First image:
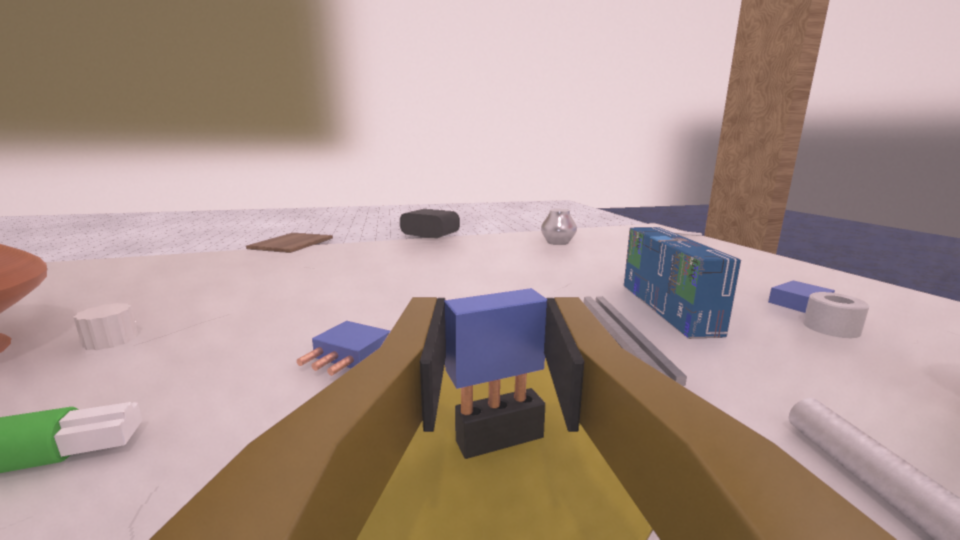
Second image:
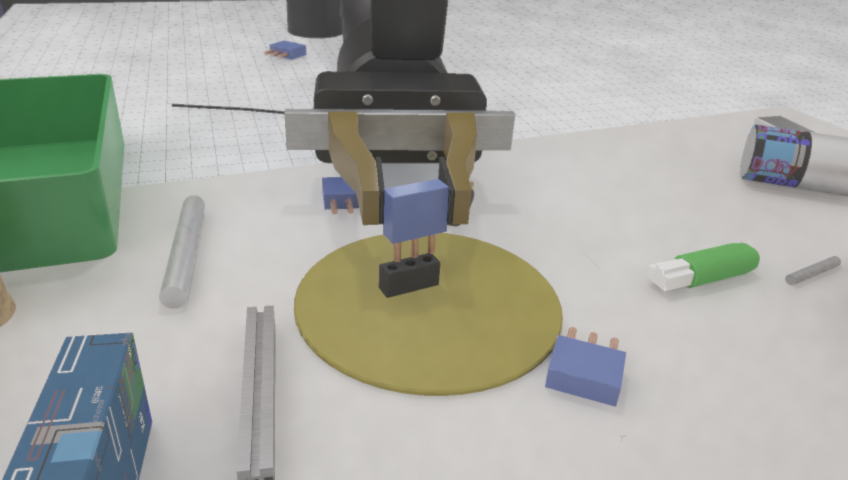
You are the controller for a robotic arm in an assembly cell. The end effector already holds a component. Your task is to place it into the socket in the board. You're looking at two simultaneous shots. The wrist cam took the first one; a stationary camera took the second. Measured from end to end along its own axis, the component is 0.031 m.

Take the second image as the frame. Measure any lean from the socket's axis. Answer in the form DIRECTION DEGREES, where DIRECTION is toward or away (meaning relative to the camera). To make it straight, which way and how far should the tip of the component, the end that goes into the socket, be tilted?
away 2

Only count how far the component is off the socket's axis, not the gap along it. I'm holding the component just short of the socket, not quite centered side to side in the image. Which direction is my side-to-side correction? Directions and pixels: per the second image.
Leftward.

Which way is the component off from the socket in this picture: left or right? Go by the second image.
right

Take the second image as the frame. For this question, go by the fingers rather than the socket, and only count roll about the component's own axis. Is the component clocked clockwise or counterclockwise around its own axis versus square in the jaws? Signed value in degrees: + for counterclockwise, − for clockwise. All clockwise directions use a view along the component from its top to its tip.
22

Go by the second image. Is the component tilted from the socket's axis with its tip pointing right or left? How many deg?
1° right

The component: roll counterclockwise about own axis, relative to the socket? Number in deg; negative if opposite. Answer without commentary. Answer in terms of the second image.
1

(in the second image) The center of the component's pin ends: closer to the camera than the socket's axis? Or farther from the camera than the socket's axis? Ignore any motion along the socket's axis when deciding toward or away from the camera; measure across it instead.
farther
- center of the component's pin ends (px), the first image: [493, 404]
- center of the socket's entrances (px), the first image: [500, 403]
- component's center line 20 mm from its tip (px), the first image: [495, 339]
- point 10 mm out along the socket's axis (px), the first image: [501, 372]
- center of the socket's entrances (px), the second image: [410, 262]
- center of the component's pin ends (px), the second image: [414, 256]
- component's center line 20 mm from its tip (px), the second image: [415, 213]
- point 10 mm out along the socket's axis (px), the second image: [411, 242]
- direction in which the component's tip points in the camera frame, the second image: [-0.03, 0.88, 0.47]
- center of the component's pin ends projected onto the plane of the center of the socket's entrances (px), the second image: [414, 259]
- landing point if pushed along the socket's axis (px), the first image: [493, 409]
